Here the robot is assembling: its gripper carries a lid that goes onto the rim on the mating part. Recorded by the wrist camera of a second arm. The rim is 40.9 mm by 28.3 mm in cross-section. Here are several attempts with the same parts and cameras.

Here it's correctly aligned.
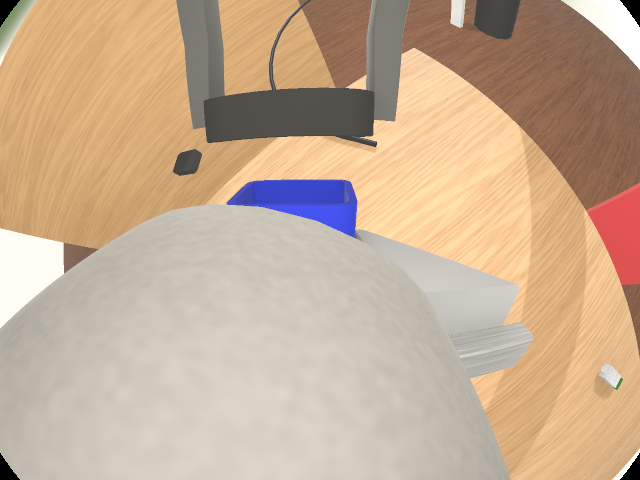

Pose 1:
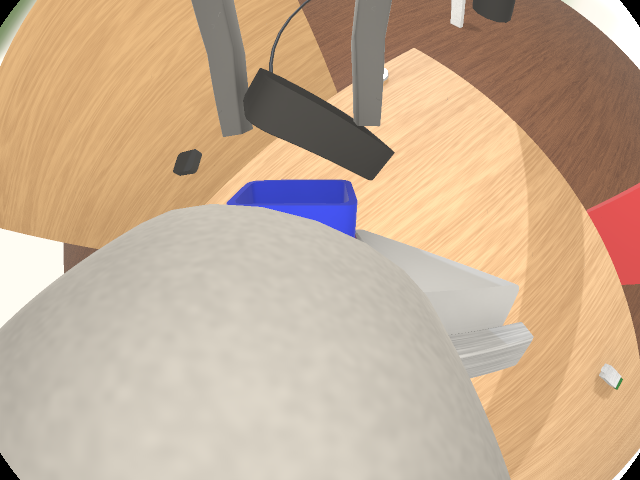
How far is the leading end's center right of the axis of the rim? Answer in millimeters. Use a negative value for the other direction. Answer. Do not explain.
5.3
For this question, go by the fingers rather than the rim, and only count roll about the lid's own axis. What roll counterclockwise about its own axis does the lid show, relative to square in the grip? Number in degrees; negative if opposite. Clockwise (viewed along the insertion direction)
22
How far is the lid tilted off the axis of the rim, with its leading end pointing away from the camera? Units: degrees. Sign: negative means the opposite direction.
10
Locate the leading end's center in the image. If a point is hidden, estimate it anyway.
(308, 135)
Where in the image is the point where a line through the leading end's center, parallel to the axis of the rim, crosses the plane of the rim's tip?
(309, 186)

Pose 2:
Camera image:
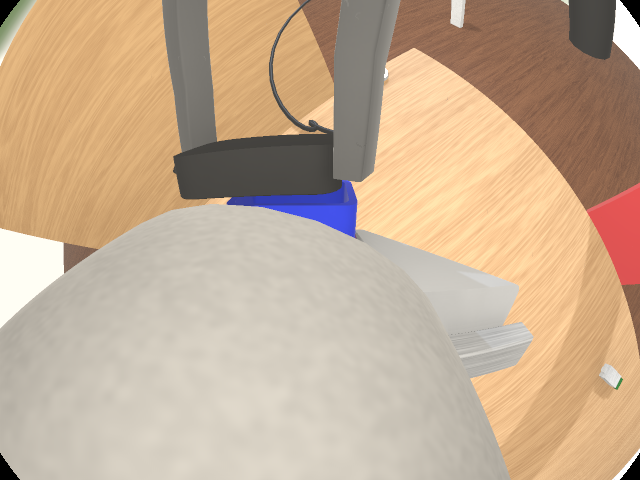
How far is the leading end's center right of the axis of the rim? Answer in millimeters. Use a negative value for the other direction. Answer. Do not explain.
-9.5
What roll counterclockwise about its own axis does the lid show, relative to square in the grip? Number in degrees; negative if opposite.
25
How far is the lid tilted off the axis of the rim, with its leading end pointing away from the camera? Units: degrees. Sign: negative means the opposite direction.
0
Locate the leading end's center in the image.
(264, 178)
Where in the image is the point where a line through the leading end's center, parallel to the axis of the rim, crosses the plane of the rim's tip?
(265, 195)
